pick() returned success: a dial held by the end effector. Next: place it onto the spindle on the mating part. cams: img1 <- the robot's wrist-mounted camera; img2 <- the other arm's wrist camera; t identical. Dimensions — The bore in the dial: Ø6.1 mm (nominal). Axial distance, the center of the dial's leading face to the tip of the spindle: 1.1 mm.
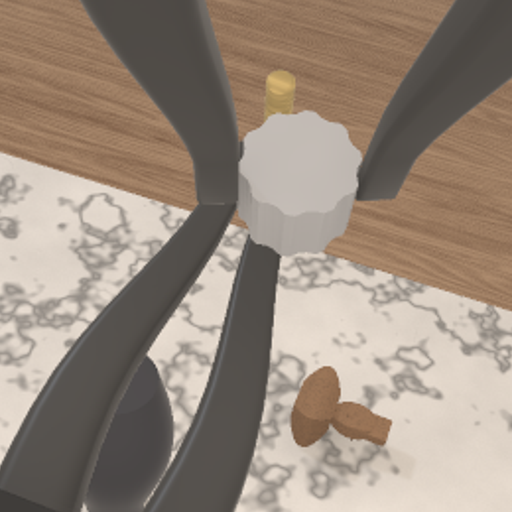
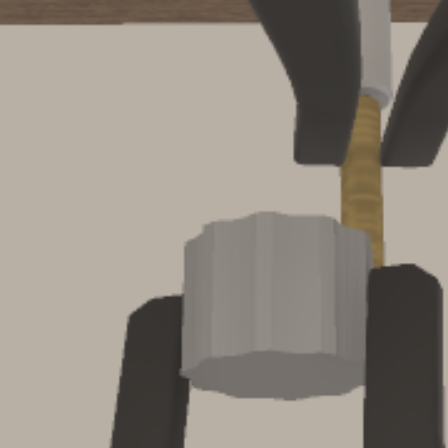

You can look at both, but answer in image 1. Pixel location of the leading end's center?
(294, 206)
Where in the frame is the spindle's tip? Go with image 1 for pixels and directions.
(281, 79)
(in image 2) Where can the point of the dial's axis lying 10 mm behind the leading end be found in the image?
(279, 338)
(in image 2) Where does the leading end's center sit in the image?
(279, 250)
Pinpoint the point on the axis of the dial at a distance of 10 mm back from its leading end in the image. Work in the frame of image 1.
(298, 176)
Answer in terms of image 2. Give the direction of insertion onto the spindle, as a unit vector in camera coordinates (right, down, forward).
[0.00, -0.96, 0.27]
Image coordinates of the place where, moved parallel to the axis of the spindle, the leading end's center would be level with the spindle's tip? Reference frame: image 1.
(293, 209)
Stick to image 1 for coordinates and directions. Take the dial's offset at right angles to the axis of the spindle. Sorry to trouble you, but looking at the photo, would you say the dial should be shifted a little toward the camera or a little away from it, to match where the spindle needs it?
away
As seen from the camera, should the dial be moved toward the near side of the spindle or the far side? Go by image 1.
far
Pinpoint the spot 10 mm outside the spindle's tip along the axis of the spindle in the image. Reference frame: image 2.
(365, 389)
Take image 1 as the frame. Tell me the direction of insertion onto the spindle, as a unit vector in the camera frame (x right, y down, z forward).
[-0.03, 0.35, 0.94]
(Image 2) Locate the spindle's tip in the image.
(364, 317)
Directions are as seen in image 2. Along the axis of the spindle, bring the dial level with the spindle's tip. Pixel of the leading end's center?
(279, 240)
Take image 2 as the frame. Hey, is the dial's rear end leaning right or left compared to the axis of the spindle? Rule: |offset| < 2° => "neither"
neither
